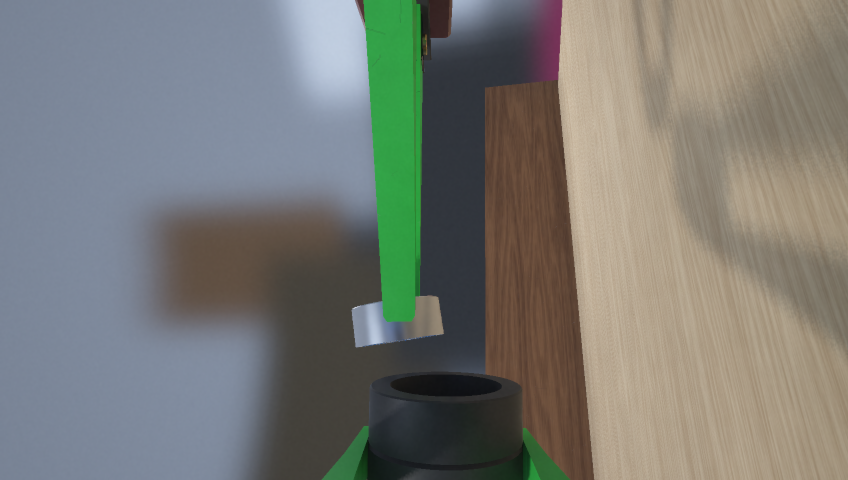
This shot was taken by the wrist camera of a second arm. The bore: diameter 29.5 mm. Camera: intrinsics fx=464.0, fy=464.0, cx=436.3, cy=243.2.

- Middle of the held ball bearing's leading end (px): (400, 340)
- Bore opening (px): (445, 384)
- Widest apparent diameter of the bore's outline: 112 px
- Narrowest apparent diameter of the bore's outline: 22 px
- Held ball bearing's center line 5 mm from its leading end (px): (398, 325)
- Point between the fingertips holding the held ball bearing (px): (403, 314)
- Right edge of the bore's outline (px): (501, 384)
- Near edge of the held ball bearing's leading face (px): (397, 340)
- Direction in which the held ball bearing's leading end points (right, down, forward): [0.15, 0.97, -0.20]
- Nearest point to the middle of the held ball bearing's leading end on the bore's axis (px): (446, 352)
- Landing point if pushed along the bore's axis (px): (399, 365)
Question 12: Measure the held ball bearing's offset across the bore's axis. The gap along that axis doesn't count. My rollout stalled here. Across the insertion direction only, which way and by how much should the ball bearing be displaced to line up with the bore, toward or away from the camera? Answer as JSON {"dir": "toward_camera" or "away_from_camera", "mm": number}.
{"dir": "toward_camera", "mm": 30.1}
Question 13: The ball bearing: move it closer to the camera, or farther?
Closer
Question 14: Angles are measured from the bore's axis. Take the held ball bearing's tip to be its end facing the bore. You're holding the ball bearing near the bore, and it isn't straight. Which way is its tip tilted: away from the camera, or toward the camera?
toward
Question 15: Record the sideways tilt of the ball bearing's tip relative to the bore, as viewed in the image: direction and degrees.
Right, 9.2°
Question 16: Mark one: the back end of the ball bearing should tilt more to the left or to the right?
right
